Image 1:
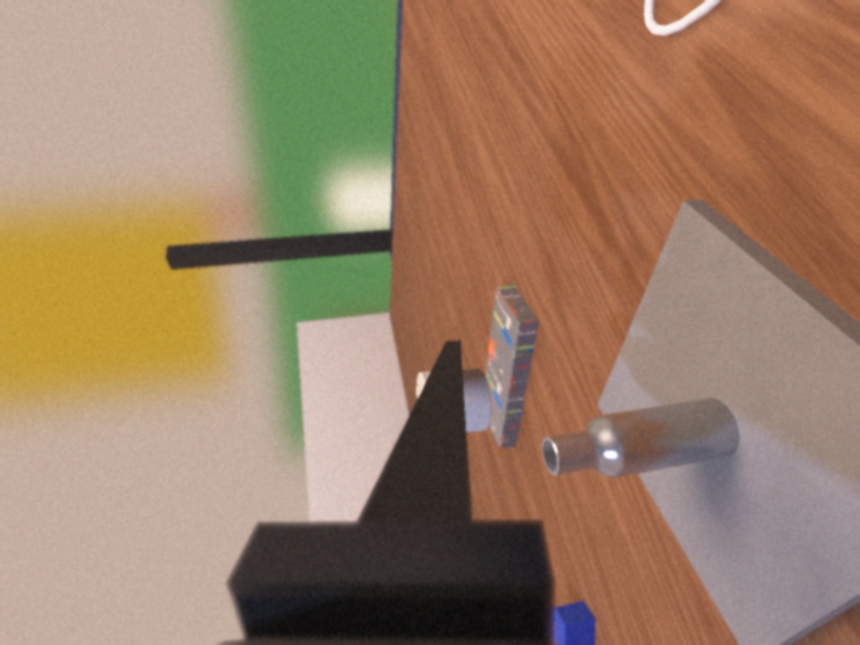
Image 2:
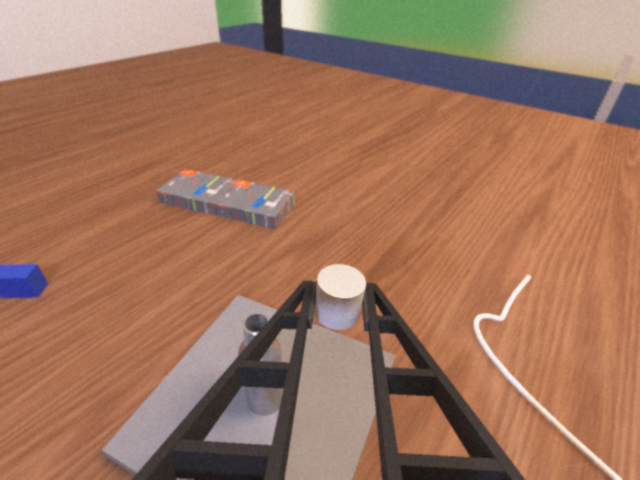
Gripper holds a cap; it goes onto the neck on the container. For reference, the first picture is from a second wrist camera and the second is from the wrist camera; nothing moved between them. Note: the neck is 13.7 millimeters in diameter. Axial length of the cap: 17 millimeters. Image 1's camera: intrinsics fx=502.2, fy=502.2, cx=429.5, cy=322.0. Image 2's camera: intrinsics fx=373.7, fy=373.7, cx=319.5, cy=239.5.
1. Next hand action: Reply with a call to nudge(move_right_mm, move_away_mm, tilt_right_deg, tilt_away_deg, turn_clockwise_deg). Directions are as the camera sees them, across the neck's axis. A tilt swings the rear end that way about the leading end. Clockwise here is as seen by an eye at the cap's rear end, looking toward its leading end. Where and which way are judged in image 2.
nudge(-35.2, 23.2, -3, -1, 0)
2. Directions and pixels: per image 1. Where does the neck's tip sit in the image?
(549, 456)
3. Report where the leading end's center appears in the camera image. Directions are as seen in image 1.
(481, 399)
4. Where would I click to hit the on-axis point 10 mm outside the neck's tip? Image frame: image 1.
(523, 460)
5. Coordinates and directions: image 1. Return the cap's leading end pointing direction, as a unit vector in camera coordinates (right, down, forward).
[0.98, -0.05, 0.19]
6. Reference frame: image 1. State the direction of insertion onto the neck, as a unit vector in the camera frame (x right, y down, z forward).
[0.98, -0.11, 0.19]
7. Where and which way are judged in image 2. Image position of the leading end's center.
(336, 312)
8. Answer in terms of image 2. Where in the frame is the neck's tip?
(256, 322)
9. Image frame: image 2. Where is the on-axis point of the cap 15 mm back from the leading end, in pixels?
(341, 285)
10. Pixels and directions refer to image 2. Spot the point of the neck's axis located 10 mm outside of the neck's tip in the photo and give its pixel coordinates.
(254, 308)
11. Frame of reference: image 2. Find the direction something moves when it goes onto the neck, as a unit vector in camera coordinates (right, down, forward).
[-0.03, 0.79, 0.62]
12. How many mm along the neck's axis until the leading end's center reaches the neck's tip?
31.6 mm
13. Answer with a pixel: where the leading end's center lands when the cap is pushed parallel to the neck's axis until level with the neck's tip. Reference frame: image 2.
(332, 359)
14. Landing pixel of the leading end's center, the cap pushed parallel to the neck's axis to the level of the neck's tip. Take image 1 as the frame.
(582, 384)
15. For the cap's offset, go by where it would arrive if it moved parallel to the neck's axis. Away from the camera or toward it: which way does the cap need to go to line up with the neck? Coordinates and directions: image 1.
away
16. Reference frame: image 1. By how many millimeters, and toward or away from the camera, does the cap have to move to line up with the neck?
36.6 mm away from the camera.
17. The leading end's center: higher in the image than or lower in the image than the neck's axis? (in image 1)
Higher
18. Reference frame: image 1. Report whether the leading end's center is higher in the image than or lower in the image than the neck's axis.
Higher
